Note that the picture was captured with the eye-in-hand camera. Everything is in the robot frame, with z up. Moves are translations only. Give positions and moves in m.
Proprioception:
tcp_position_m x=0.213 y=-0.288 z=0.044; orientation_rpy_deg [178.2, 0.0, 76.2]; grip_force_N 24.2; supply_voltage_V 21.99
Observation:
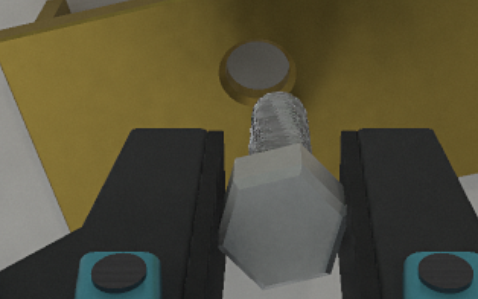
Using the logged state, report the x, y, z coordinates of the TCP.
x=0.213 y=-0.288 z=0.044
